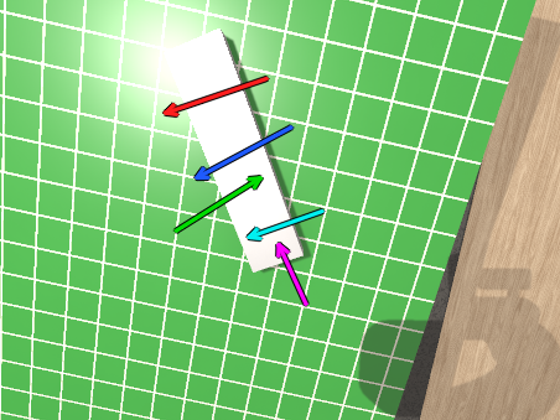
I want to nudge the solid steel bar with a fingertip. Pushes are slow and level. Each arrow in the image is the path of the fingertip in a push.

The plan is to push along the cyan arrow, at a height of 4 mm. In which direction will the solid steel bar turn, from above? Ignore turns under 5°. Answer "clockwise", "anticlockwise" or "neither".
clockwise
